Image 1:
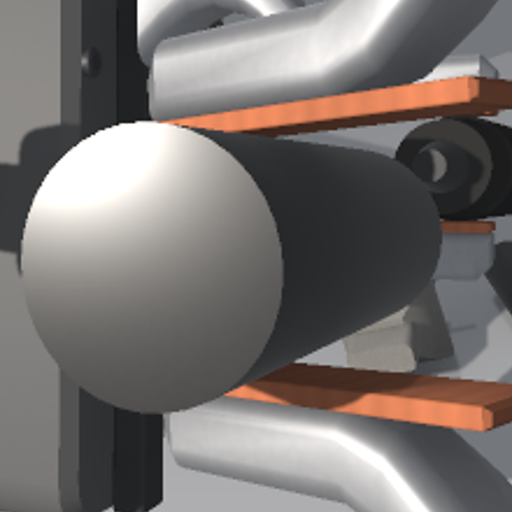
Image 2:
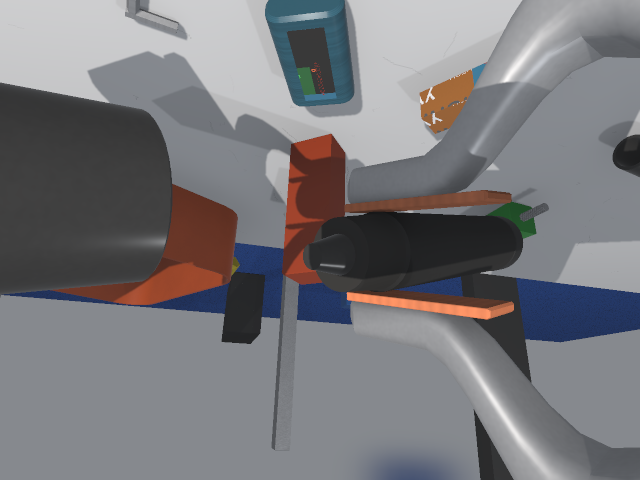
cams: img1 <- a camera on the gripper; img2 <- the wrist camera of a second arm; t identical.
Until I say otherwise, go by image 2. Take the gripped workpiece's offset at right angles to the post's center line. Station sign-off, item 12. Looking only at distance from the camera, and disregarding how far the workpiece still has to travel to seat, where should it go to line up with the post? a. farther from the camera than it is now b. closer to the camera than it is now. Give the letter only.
a
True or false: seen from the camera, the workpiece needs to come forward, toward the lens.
False
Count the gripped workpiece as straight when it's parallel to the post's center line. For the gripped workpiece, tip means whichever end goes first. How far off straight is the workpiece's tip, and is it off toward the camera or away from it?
2.6°, toward the camera
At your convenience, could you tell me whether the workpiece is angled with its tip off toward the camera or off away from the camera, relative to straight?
Toward
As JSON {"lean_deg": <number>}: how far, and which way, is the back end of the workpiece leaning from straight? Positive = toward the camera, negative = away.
{"lean_deg": -2.6}
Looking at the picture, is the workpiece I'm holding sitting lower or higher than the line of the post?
higher
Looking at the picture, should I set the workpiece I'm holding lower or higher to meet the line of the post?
lower
